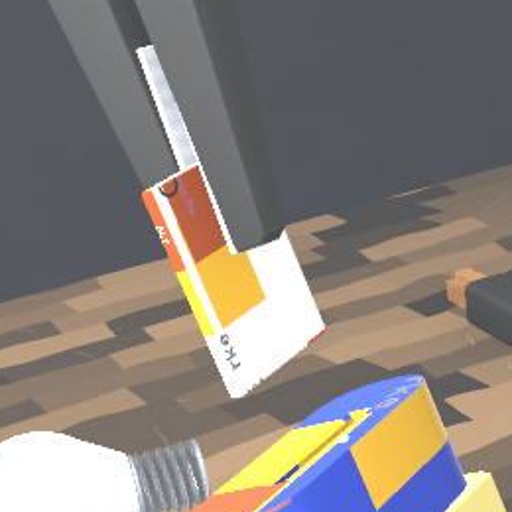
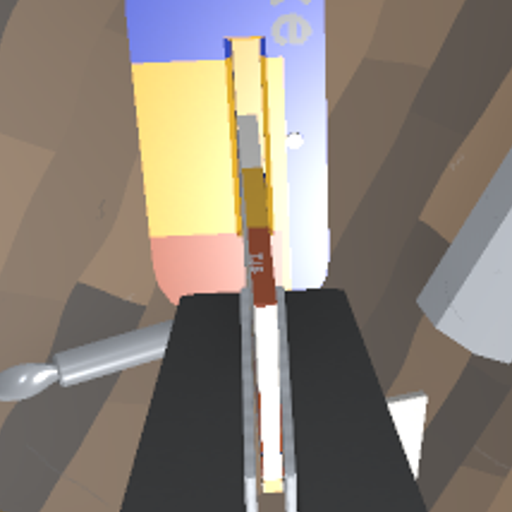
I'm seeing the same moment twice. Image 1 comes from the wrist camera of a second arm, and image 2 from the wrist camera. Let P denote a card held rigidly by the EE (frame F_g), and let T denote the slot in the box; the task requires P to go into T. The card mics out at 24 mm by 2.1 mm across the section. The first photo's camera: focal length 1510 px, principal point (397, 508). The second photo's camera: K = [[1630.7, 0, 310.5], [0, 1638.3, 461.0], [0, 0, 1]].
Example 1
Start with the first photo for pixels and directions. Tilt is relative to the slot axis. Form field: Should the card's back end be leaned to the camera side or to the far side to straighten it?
The back end should be leaned 2° to the far side.
